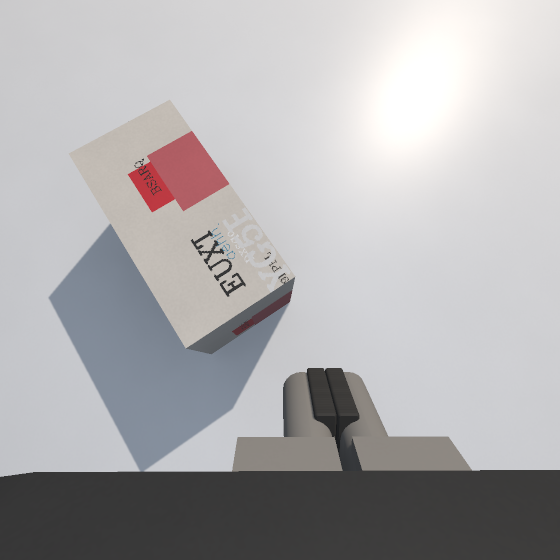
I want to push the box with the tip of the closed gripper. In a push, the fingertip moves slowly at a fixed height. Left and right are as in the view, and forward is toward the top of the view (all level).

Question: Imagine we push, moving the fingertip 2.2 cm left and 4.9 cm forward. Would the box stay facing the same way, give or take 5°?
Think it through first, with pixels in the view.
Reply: The push goes from [323, 395] to [257, 252].
In the view, it goes mostly up.
The center of mass is at [192, 236].
The push's line passes right of the center of mass.
Pushing up, right of the center of mass, turns it counterclockwise.
Answer: No.

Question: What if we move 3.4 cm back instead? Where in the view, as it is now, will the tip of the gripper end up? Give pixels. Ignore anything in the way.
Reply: [327, 515]

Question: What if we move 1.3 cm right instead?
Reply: [362, 395]

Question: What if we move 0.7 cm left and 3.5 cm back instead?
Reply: [302, 518]
